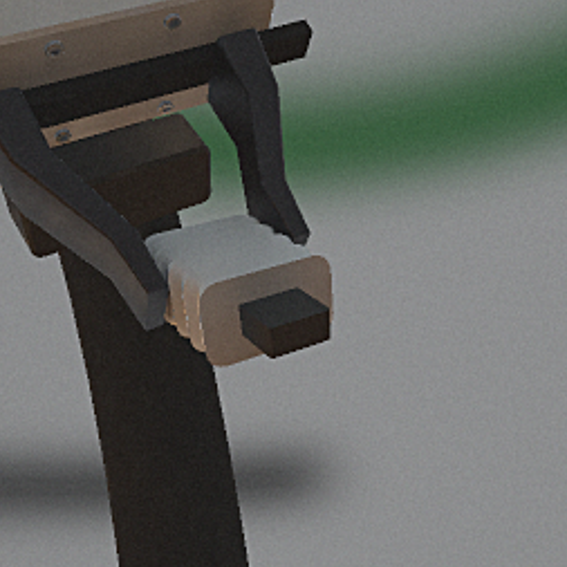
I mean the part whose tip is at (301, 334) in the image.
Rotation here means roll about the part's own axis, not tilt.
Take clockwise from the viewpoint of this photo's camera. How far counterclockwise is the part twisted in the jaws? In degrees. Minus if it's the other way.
-6.2
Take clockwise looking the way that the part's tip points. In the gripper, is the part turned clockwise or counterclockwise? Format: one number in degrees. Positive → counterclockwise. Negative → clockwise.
6.2
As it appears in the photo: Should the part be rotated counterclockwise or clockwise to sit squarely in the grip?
counterclockwise
